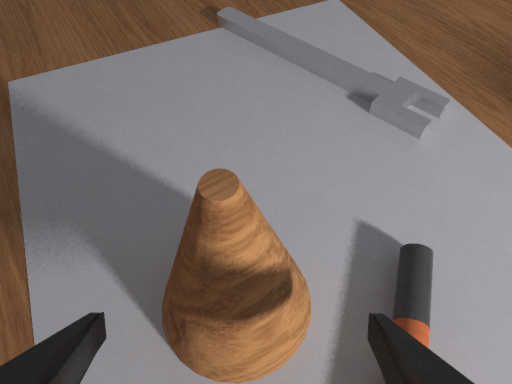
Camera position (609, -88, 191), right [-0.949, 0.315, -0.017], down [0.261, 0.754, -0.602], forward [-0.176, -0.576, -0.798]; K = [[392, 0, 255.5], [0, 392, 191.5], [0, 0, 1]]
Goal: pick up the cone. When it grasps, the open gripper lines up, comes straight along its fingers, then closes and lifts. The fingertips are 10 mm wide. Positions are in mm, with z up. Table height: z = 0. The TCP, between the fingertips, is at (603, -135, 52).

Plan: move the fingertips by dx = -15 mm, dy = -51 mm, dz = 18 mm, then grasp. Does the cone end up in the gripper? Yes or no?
Yes
